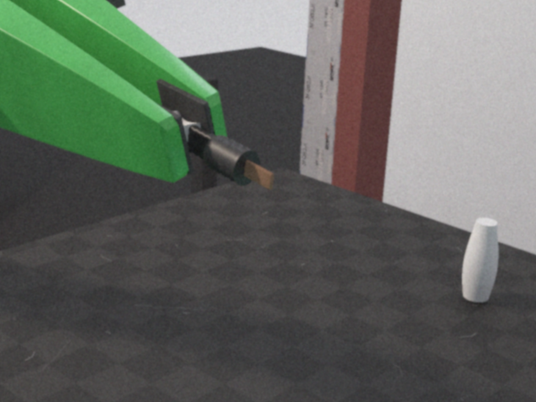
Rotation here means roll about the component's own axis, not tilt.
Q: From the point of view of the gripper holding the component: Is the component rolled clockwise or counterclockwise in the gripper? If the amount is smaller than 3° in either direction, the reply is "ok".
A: counterclockwise
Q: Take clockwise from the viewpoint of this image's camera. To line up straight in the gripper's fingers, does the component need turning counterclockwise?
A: yes
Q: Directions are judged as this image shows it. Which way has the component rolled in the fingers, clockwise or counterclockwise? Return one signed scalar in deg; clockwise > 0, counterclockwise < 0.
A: 18
